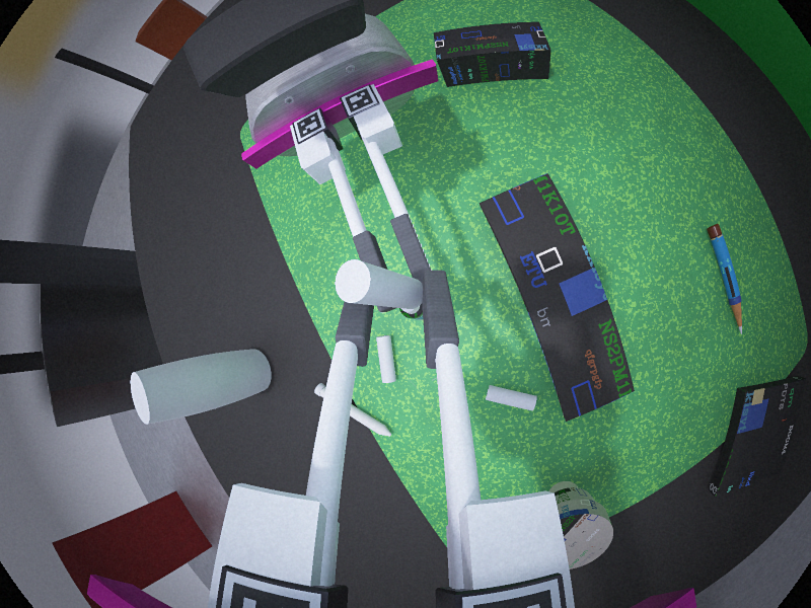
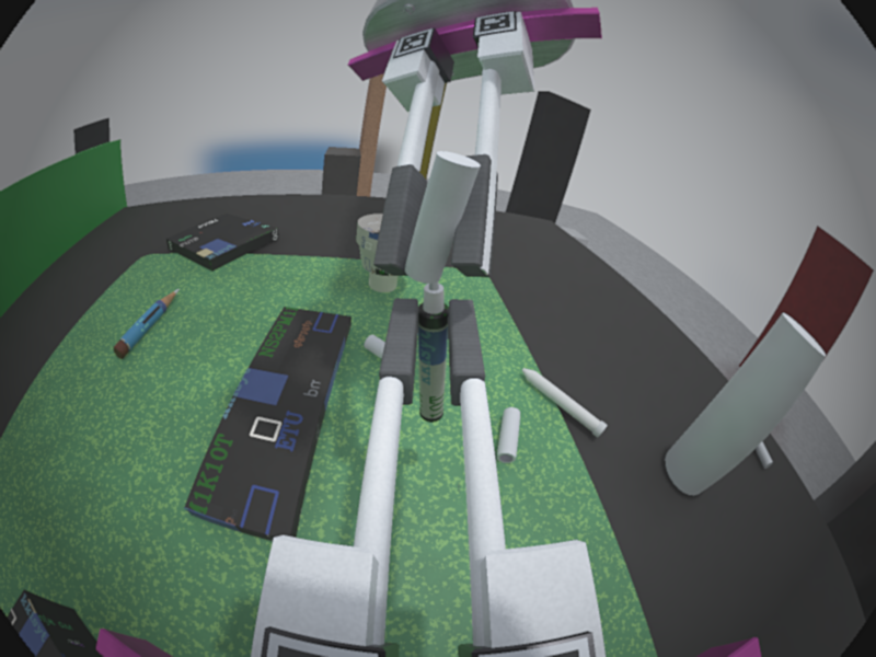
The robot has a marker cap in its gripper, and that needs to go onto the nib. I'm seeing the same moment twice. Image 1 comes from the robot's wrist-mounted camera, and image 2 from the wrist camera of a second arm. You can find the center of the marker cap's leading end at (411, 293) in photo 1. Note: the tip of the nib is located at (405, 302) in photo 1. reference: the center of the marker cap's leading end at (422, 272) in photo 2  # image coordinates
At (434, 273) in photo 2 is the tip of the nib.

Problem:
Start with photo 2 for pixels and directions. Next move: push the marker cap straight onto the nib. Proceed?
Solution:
Not yet. Tilt the marker cap's back end 14 degrees left and 5 degrees farther from the camera, pivoting on its leading end. Move the marker cap 3.5 mm right and 2.0 mm farther from the camera. Then slide it straight on.
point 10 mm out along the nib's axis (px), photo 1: (399, 300)
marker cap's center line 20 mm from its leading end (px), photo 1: (383, 287)
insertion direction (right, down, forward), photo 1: [0.19, 0.08, 0.98]
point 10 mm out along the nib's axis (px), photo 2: (434, 244)
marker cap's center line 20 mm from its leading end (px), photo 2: (440, 214)
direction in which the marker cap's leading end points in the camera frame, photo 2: [-0.27, 0.70, 0.66]
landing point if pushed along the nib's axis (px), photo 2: (422, 277)
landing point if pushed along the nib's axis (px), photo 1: (411, 294)
